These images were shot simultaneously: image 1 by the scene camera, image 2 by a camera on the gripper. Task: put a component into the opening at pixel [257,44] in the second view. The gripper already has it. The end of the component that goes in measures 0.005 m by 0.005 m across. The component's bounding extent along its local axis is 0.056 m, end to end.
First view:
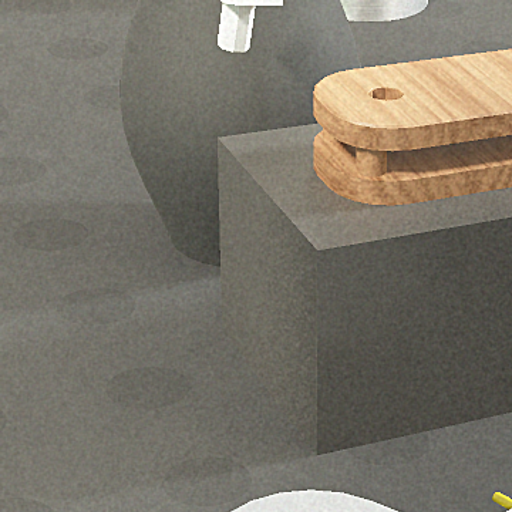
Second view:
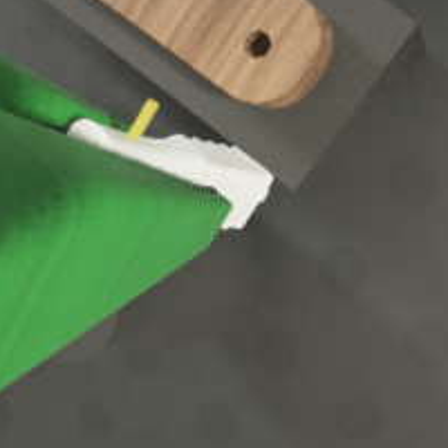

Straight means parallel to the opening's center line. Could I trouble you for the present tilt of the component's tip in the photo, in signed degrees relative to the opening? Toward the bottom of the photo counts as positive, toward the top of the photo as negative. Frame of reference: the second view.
+4.1°
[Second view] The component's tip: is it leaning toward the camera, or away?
toward
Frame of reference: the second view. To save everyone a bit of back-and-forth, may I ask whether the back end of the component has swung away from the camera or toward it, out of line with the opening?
Away
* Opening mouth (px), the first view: [385, 93]
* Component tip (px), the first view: [233, 47]
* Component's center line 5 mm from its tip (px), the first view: [237, 19]
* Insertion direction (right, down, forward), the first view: [-0.07, 0.87, 0.49]
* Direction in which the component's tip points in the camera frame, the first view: [-0.21, 0.89, 0.41]
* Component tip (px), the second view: [256, 190]
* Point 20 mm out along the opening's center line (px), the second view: [223, 26]
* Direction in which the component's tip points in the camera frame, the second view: [0.43, 0.00, 0.90]
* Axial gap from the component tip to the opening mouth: 1.6 mm
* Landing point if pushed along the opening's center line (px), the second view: [259, 189]
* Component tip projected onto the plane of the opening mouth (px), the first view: [233, 56]
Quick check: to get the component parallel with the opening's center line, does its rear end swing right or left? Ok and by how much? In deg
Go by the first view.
8.5 degrees left
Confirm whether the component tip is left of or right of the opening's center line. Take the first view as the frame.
Left
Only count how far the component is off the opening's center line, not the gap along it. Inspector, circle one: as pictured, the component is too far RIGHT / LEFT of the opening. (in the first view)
Left
